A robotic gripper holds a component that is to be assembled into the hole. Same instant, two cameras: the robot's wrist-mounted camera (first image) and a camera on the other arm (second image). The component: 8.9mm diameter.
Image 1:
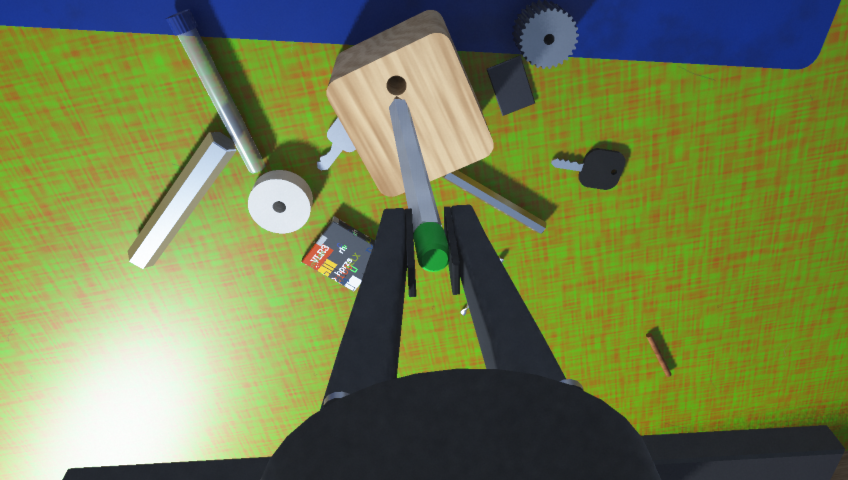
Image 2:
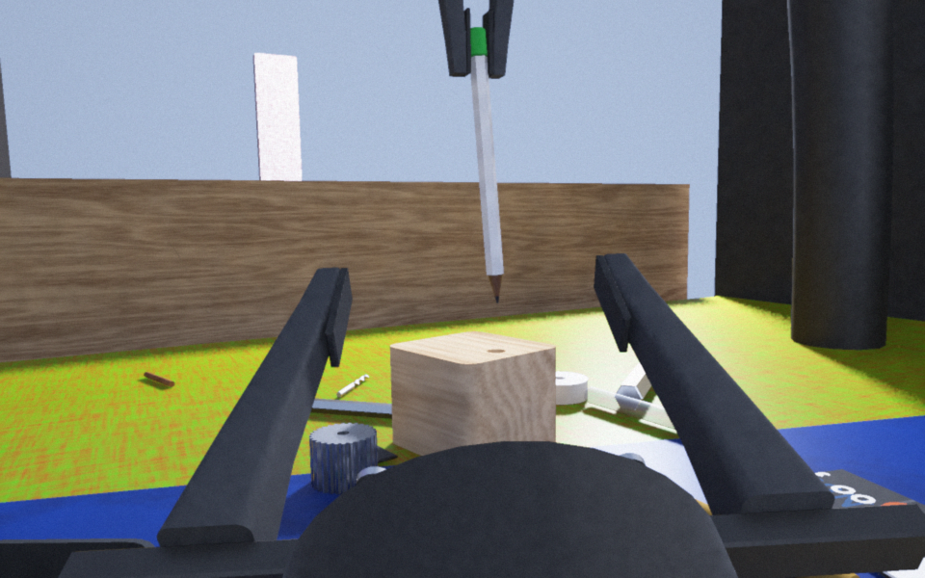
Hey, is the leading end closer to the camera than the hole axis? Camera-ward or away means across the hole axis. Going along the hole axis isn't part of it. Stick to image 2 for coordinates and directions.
yes

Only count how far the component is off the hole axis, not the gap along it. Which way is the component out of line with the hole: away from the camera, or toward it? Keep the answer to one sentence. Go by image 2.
It is out of line toward the camera.

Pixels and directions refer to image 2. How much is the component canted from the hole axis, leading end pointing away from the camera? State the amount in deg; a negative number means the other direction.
1
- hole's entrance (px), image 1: (396, 85)
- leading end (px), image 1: (396, 96)
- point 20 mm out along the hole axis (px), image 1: (396, 98)
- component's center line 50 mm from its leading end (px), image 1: (406, 138)
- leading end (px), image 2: (497, 303)
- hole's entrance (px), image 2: (496, 351)
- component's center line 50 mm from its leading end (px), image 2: (489, 204)
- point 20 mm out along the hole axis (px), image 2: (495, 312)
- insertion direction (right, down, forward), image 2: [0.02, 0.99, 0.12]
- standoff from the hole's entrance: 25 mm
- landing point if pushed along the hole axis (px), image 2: (498, 352)
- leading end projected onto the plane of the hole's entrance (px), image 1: (396, 80)

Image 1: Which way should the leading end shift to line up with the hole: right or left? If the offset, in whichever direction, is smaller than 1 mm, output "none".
none
